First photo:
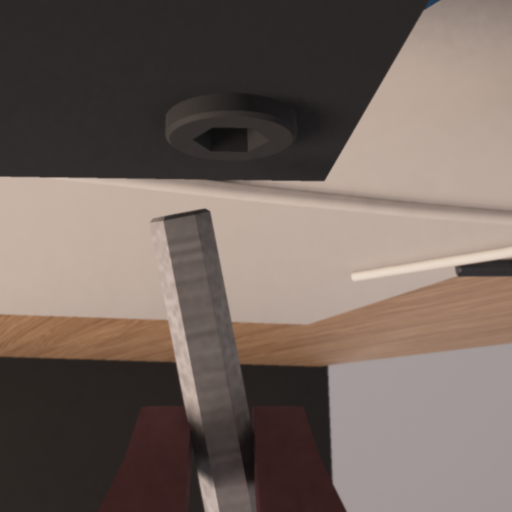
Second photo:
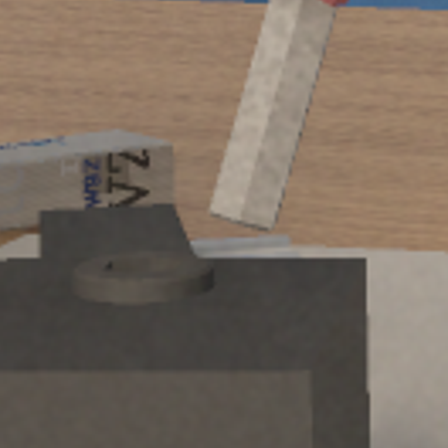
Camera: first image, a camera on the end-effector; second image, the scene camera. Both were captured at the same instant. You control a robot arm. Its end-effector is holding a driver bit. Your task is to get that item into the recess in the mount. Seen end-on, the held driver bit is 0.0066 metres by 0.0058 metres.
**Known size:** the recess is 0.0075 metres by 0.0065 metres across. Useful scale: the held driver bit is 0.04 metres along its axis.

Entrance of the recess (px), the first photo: x=231, y=140
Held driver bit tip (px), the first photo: x=179, y=213
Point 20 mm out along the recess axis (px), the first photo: x=231, y=350
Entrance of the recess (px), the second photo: x=143, y=265
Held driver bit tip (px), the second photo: x=240, y=224
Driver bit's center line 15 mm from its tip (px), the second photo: x=287, y=61
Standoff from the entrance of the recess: 5 mm
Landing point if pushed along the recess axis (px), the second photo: x=242, y=276
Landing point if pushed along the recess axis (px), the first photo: x=179, y=171
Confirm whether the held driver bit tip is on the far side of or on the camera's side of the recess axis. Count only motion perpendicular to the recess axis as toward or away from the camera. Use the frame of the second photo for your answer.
Camera's side
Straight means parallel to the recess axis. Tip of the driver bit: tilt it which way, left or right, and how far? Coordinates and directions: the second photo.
18° to the right
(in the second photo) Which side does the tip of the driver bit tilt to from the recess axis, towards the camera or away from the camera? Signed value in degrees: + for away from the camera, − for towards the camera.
-9
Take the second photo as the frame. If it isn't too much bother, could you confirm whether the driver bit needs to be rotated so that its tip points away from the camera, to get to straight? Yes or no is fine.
Yes
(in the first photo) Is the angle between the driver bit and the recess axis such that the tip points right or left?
Left
